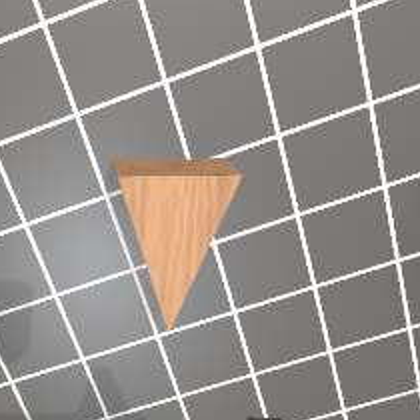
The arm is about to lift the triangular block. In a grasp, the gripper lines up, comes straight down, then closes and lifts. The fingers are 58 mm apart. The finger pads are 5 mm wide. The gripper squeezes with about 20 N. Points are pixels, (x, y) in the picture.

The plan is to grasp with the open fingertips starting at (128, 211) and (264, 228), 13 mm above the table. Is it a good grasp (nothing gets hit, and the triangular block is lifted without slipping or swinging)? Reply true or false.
false
